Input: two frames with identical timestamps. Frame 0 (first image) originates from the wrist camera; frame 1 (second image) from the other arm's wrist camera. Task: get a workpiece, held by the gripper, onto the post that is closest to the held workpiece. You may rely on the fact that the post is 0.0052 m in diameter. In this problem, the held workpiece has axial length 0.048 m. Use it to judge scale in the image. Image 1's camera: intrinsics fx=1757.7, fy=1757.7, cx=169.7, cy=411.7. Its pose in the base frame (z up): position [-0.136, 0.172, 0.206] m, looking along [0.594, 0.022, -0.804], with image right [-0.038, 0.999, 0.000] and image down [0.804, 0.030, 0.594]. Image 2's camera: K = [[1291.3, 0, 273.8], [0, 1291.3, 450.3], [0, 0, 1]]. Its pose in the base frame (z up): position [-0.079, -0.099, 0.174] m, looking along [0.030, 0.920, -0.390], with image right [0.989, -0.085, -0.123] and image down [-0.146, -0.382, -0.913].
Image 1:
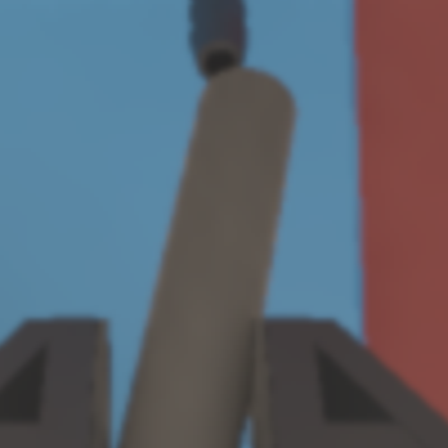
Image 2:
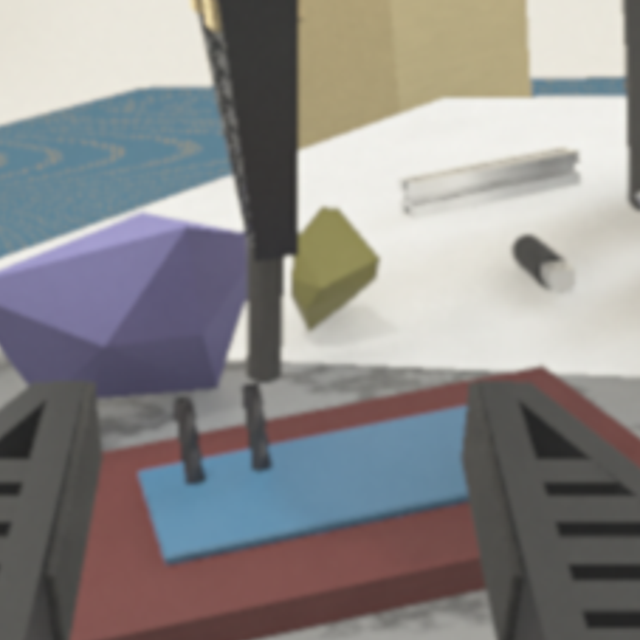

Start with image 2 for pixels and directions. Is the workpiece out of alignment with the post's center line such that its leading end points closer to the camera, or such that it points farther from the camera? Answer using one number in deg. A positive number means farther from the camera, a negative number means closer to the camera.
+8
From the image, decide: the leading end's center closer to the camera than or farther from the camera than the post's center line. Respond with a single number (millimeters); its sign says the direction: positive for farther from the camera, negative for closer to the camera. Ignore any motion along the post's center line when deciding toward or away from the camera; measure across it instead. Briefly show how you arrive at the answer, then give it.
Image 2: leading end at [263, 375], post at [250, 386]
Image 1: leading end at [247, 108], post at [220, 63]
Let g be the gap along the axis, d the offset away from image 2's camera, and s the offset to the right in image 2
s ≈ 3.3 mm
In image 2 it looks 2.0 mm out along the axis: 0.94 g + 0.34 d = 2.0
In image 1 it looks 2.1 mm across the axis (right is positive): 0.99 d - 0.13 s = 2.1
Solving: g = 1.2 mm, d = 2.6 mm
=> +2.6
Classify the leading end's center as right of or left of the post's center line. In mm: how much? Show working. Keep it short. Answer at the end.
Leading end at [263, 375], post at [250, 386]
Gap along the axis ≈ 1.2 mm
Pushed straight on, it lands at [264, 380]
Its miss has a component of 14.6 px right
Scale that way ≈ 4.36 px/mm
Offset = 14.6 / 4.36 = 3.3 mm
=> 3.3 mm right
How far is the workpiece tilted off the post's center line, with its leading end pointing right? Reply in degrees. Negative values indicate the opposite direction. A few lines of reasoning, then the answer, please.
Leading end at [263, 375]
20 mm back along its center line: [265, 295]
If it were straight, that would be at [252, 291]
The difference has a component of 12.2 px right
At about 4.48 px/mm, that's 12.2 / 4.48 = 2.7 mm
Its rear end leans asin(2.7 / 20) = 8° that way, so its leading end points left
=> -8
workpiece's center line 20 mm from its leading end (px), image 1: [217, 258]
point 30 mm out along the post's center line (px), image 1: [230, 252]
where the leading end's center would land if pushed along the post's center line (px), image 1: [247, 101]
